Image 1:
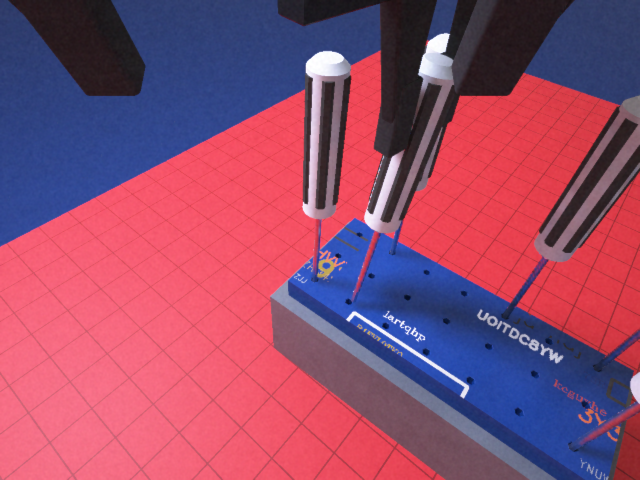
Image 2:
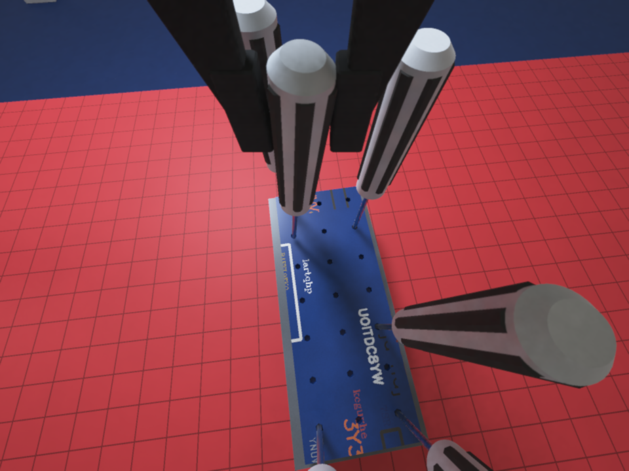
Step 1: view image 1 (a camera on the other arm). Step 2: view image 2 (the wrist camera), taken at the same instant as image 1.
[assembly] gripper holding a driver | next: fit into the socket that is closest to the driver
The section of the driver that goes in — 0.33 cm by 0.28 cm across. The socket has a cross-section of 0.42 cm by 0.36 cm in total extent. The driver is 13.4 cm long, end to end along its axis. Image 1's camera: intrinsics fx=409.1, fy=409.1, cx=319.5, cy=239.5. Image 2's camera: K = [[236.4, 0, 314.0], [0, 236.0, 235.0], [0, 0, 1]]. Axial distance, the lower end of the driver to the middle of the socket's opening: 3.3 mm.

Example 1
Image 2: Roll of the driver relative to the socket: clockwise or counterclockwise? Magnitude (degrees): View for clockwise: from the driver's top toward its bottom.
Can't tell exactly from this view: somewhere between 29° clockwise and 19° counterclockwise. I'd look again from closer, or from another side.
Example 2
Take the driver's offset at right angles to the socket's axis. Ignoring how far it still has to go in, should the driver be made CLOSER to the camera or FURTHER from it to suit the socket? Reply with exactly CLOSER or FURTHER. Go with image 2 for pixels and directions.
FURTHER
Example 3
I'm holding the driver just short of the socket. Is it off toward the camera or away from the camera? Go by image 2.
It's off toward the camera.
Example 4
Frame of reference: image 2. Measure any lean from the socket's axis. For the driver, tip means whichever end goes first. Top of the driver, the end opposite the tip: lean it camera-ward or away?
Away
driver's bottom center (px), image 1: [353, 300]
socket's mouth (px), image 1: [349, 301]
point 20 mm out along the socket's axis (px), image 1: [352, 280]
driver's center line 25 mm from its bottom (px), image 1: [363, 271]
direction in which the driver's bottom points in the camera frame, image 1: [-0.15, 0.69, 0.70]
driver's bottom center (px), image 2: [293, 237]
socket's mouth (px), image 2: [293, 235]
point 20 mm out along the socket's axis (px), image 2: [291, 225]
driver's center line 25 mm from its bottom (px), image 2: [294, 225]
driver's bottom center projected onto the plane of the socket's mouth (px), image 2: [294, 238]
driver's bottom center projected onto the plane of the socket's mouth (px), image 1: [352, 303]
